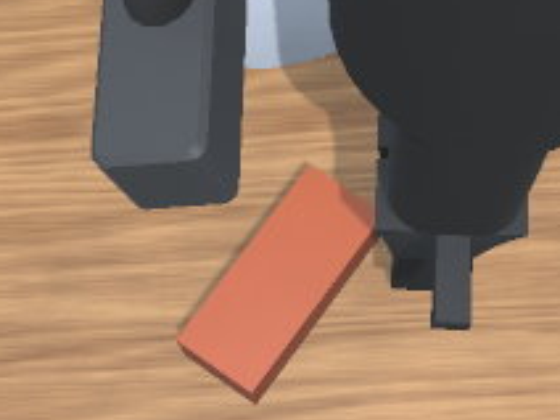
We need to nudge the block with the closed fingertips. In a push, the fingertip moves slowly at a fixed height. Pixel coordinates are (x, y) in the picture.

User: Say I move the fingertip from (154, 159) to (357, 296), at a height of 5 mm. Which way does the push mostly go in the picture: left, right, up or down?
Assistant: right

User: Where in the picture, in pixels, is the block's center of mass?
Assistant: (282, 285)

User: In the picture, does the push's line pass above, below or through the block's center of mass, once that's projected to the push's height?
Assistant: Above it

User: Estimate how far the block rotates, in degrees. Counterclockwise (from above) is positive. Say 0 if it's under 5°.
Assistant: -58
